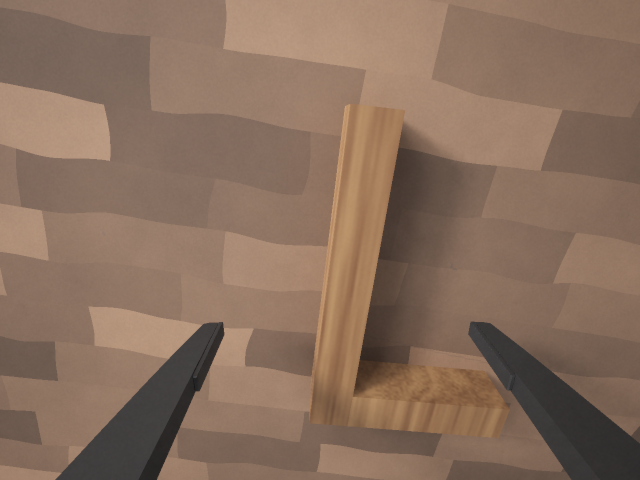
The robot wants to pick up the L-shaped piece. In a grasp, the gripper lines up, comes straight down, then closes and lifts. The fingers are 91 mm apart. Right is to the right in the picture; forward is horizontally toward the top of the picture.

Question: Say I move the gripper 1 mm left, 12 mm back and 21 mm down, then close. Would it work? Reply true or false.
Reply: true
